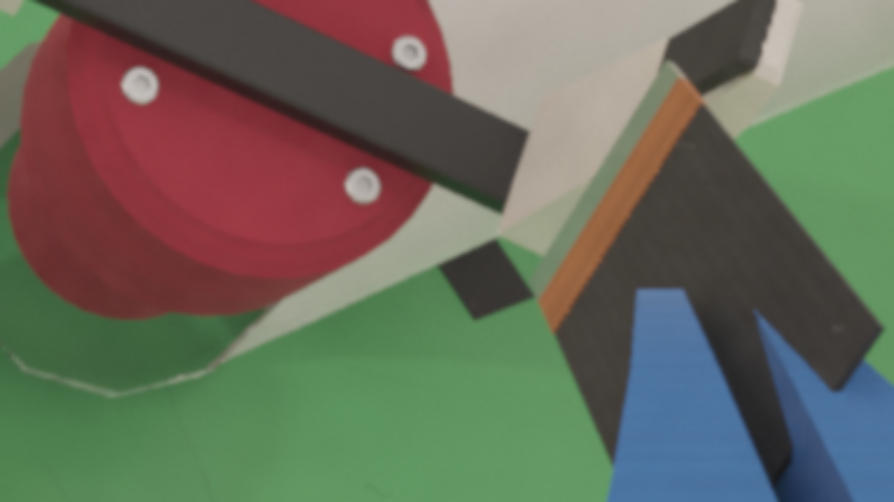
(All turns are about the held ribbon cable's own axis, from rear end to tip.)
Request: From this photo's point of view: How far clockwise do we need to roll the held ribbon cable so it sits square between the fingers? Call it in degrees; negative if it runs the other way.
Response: -29
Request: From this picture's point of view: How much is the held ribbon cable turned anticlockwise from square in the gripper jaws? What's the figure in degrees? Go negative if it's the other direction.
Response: -29
